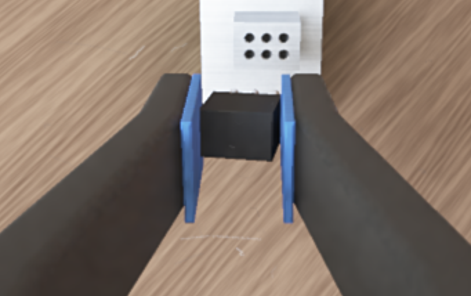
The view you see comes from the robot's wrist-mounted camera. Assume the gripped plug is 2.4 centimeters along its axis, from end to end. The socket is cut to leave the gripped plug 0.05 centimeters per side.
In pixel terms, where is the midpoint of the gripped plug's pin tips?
(254, 102)
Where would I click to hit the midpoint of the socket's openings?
(266, 46)
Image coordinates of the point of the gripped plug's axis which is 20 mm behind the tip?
(239, 129)
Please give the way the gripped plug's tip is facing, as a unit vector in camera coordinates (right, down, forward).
[0.17, -0.28, 0.95]
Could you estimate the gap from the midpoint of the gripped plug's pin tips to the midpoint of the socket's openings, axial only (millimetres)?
44.4 mm
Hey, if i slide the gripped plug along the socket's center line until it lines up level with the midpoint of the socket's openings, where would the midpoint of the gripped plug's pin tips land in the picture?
(256, 49)
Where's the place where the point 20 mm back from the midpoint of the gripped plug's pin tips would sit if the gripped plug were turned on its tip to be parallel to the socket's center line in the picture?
(254, 134)
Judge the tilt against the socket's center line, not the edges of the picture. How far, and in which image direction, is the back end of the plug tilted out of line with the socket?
10° to the left
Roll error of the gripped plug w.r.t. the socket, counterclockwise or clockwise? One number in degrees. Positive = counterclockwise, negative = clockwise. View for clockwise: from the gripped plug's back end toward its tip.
0
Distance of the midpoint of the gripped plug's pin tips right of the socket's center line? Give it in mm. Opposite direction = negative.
-3.1
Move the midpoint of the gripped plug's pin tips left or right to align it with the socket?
Right
